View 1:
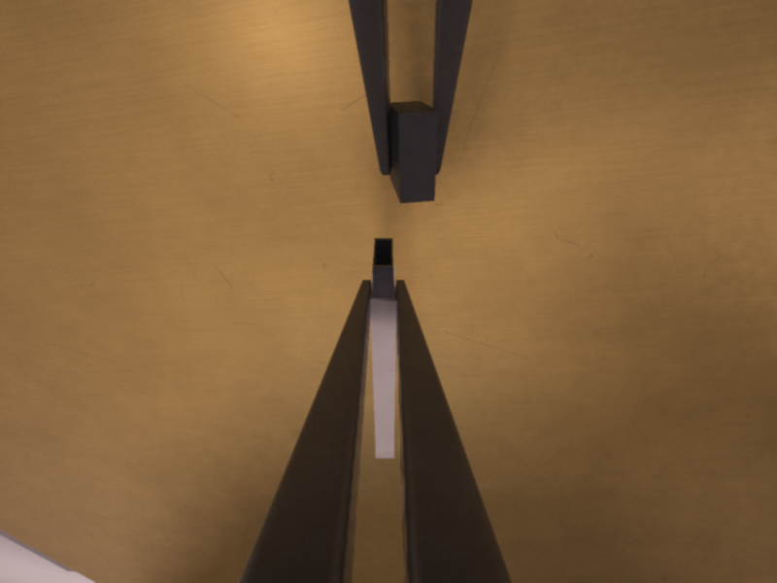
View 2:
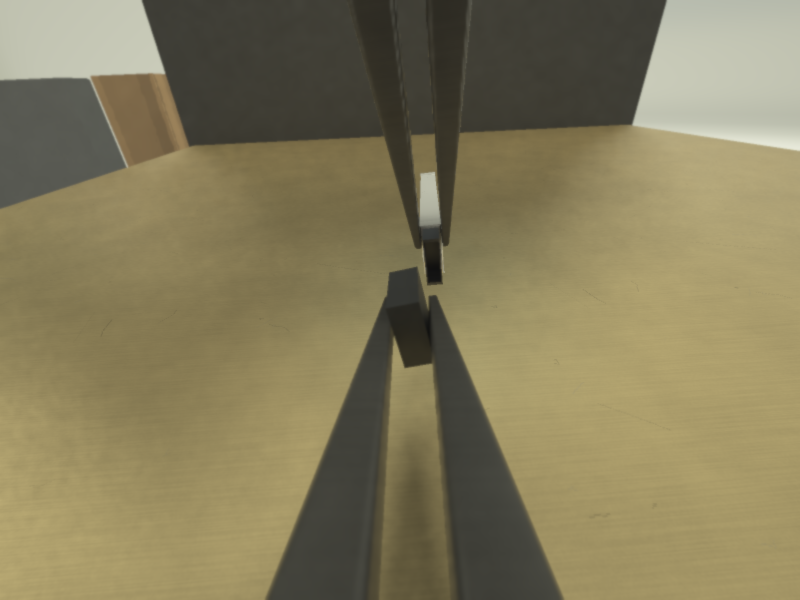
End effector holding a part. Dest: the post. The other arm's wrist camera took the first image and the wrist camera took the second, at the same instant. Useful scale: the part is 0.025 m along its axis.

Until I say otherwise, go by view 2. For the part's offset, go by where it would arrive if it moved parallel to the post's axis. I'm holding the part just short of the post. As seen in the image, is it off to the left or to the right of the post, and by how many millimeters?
To the left, 9.1 mm
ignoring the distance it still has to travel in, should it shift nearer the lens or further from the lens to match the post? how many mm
nearer the lens, 4.5 mm
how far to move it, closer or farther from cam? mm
closer, 4.5 mm
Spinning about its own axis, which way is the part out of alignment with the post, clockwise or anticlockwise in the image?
It's out anticlockwise.
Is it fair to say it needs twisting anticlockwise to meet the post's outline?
No
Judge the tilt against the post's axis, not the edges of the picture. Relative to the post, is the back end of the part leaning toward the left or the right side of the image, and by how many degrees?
Toward the right side, 2.0 degrees
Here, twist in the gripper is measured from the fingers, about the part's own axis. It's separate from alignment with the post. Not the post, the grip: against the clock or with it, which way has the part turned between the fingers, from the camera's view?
against
